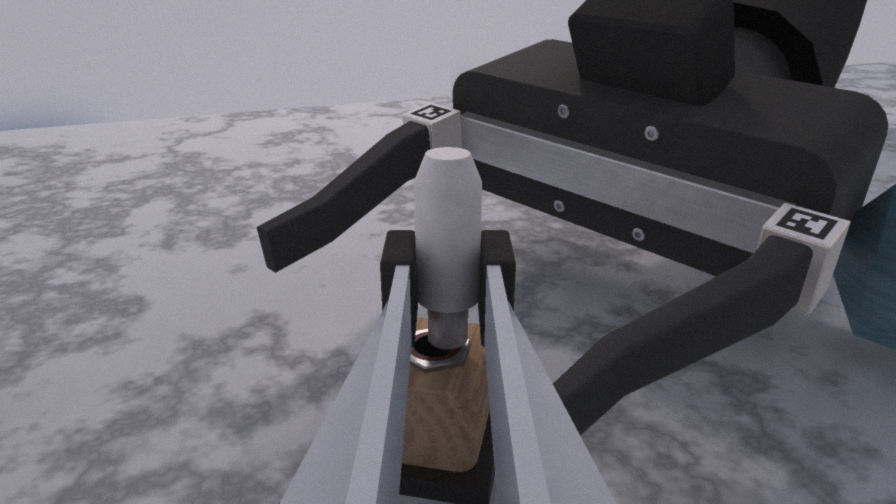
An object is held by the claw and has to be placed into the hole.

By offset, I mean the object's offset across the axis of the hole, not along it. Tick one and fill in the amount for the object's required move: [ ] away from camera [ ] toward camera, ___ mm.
Toward camera, 1.0 mm

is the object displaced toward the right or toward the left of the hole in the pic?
toward the right
